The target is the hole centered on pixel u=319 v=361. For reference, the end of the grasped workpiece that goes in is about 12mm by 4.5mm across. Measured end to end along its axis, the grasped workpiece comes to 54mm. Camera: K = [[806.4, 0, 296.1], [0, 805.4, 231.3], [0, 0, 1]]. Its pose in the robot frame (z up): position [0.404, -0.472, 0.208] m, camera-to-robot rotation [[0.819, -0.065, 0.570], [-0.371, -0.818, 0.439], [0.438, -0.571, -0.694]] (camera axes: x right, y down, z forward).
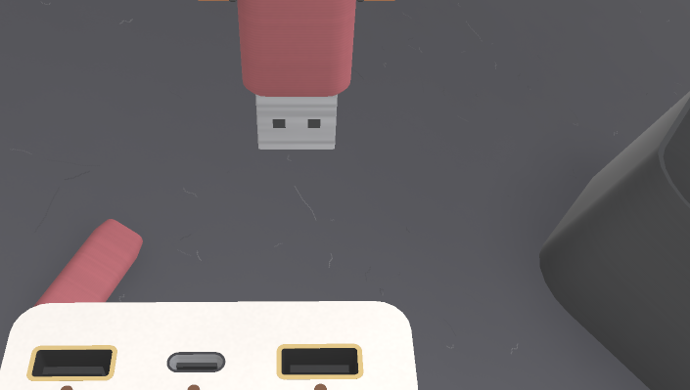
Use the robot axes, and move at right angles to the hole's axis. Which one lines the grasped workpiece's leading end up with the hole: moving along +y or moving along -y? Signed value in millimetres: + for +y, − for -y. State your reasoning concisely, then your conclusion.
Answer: Move right ≈ 4.4 mm, along [0.81, -0.39, 0.44]
Move to the far side ≈ -25.1 mm, along [0.43, 0.90, 0.01]
y: 4.4 × -0.39 + -25.1 × 0.9 = -24.3 mm
So: -24.3
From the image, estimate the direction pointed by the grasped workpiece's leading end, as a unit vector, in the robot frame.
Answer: [0.40, -0.18, -0.90]
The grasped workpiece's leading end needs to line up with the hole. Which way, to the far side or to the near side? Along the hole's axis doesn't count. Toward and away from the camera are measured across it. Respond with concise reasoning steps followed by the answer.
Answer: Leading end at (296, 140), hole at (319, 361)
Gap along the axis ≈ 25.7 mm
Pushed straight in, it lands at (296, 241)
Its miss has a component of 119.2 px to the far side
Scale that way ≈ 4.75 px/mm
Offset = 119.2 / 4.75 = 25.1 mm
So: Near side
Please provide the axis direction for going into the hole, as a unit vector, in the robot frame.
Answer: [0.40, -0.18, -0.90]
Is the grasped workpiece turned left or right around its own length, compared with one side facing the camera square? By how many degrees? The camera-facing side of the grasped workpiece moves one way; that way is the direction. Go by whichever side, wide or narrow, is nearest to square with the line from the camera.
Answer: 0°
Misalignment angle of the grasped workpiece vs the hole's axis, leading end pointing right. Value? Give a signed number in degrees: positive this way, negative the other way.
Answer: 0
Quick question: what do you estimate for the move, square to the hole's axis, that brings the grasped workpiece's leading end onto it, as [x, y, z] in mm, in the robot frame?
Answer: [-7.3, -24.3, 1.6]
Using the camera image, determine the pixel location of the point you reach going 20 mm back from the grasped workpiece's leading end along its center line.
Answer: (296, 37)
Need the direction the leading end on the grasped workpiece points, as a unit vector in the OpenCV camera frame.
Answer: [0.00, 0.63, 0.77]
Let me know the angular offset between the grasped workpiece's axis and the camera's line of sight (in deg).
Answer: 46°
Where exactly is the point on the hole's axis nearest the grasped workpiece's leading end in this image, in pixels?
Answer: (323, 267)
